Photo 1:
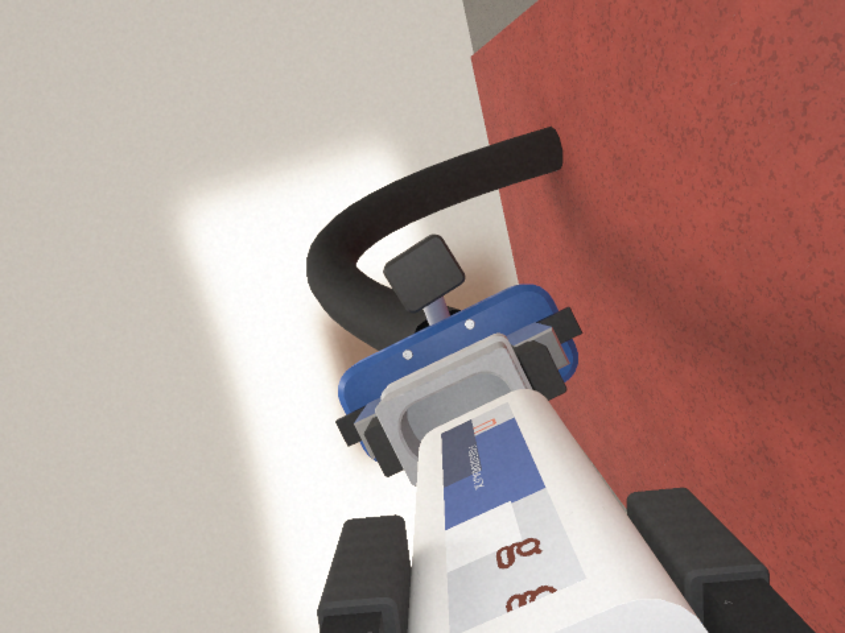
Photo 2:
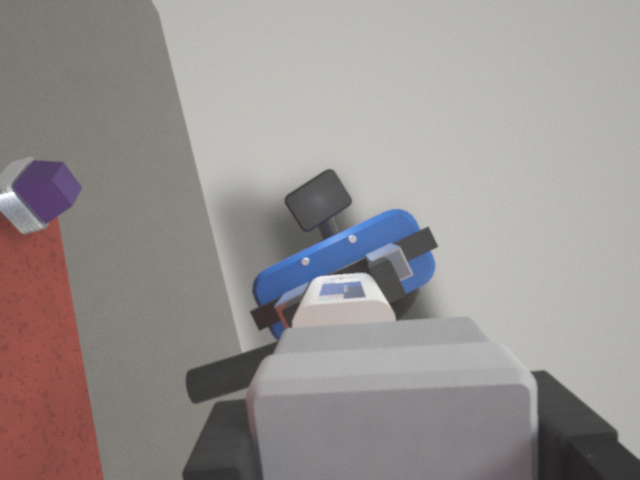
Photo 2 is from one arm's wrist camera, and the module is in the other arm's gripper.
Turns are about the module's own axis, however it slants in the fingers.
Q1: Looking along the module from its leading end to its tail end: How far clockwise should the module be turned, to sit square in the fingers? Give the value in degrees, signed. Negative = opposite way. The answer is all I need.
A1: -21
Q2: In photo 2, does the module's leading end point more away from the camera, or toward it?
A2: Toward
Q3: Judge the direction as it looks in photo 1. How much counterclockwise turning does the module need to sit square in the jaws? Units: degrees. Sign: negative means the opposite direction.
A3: -21
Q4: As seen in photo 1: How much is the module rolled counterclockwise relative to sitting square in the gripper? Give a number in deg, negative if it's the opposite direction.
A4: 21
